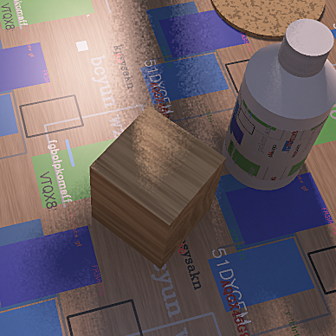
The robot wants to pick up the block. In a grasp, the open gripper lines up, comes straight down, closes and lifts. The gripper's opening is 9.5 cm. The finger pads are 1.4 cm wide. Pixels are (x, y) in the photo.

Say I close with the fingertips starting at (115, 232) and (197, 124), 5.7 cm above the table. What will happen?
It's held firmly, and lifts cleanly.
